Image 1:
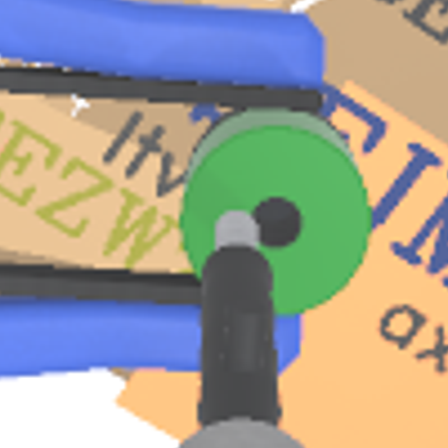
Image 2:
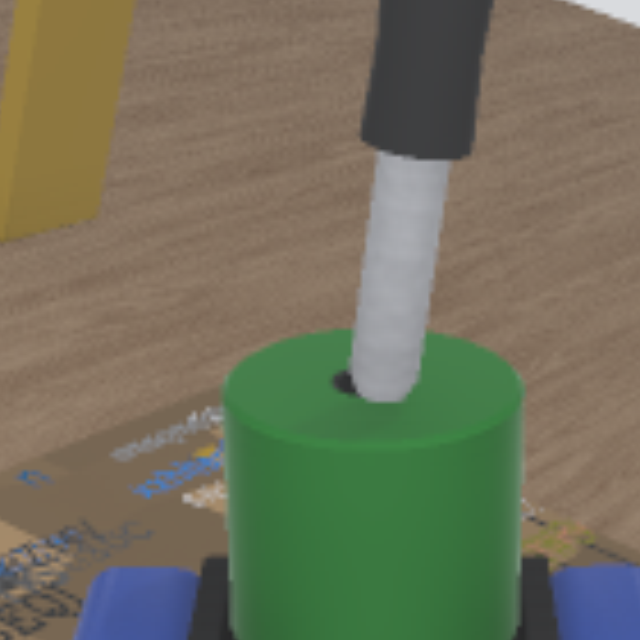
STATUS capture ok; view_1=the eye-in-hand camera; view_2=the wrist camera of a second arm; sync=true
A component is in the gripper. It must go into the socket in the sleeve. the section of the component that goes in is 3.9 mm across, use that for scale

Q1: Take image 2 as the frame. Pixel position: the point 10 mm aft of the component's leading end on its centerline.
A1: x=405, y=221
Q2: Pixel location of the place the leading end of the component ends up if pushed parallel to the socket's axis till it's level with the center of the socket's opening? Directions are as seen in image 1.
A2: x=236, y=225
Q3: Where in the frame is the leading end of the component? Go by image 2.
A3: x=381, y=393
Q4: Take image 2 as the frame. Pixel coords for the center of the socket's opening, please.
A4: x=372, y=381
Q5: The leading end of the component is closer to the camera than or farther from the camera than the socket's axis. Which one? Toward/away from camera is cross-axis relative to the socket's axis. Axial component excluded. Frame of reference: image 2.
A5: closer
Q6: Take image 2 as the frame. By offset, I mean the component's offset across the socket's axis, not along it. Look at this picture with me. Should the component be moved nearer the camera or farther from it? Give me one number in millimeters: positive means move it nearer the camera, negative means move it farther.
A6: -4 mm
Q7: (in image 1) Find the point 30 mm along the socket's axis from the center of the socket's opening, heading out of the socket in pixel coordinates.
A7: x=283, y=285
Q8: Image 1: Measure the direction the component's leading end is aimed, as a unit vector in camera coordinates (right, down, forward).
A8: [0.00, -0.43, 0.90]
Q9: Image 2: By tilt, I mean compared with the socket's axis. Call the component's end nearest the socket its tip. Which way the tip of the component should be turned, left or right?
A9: It should be turned to the right.
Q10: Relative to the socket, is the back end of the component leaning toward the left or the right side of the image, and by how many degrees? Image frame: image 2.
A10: Toward the right side, 8 degrees
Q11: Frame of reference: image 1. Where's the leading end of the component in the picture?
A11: x=236, y=227
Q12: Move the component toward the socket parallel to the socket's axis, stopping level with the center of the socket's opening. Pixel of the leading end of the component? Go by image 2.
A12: x=381, y=406
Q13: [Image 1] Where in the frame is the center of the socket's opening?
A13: x=276, y=223
